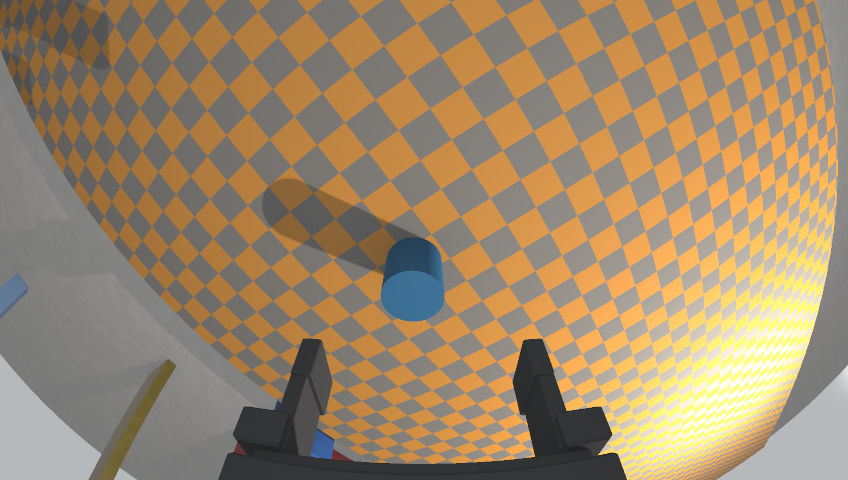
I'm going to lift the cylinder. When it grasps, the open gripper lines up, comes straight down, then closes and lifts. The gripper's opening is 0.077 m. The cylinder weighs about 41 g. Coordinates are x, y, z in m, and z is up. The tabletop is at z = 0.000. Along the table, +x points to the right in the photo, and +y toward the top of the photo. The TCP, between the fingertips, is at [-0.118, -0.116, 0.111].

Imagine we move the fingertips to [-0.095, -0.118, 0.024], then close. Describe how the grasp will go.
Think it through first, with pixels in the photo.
Open fingertips: [397, 256] and [522, 256]
Their height above the table: 0.024 m
Way in: a finger hits the cylinder at [392, 275].
Answer: A finger hits the cylinder on the way in.

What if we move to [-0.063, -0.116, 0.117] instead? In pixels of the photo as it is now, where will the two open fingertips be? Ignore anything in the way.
[465, 374] and [636, 359]

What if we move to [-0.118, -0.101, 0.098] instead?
[328, 315] and [516, 315]

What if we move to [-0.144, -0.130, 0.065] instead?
[305, 314] and [447, 317]

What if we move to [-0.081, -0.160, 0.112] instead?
[421, 423] and [571, 413]
